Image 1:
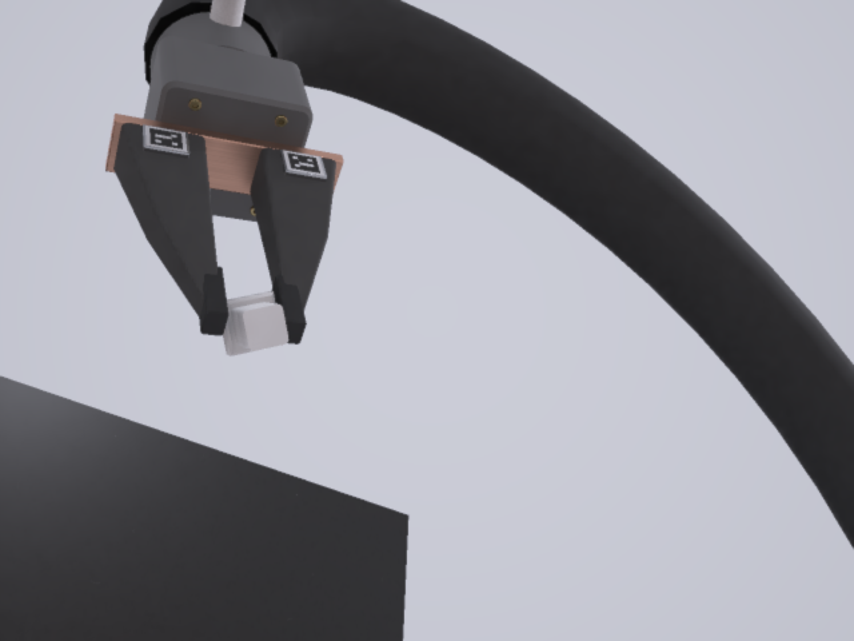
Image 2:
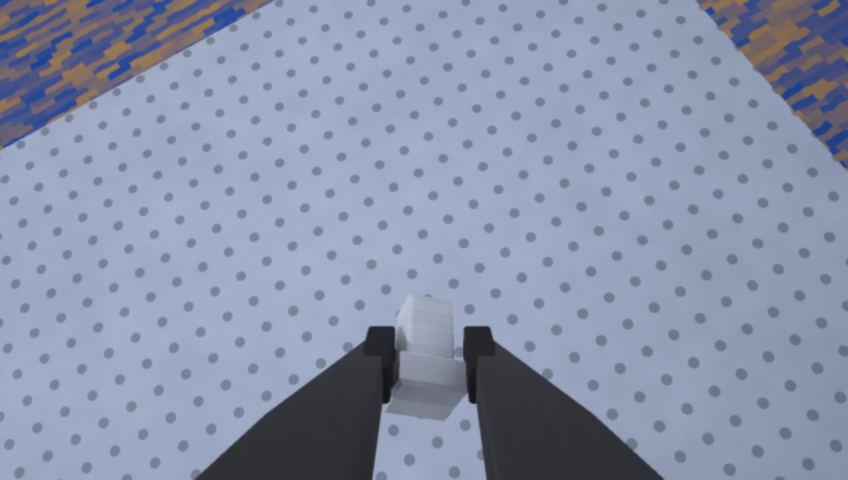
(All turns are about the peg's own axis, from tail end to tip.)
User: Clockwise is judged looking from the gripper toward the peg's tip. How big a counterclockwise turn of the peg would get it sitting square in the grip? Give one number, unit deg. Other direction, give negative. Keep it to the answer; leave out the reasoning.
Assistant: 18
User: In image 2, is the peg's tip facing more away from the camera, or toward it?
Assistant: away
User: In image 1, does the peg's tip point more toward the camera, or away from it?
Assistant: toward
